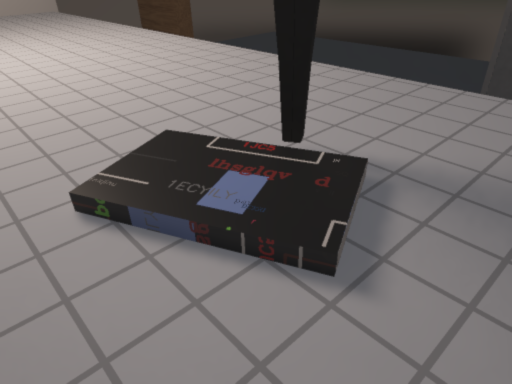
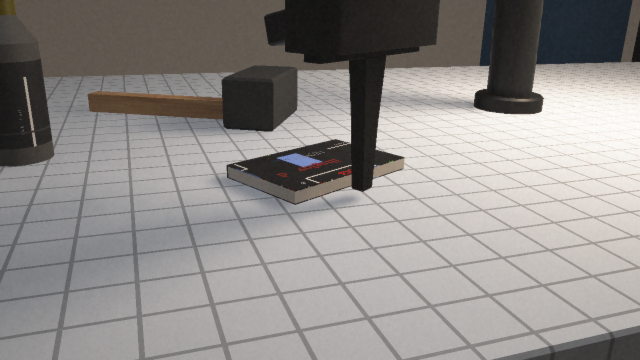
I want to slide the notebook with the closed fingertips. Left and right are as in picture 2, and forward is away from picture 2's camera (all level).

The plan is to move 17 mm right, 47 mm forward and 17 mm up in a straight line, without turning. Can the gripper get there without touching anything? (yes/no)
yes
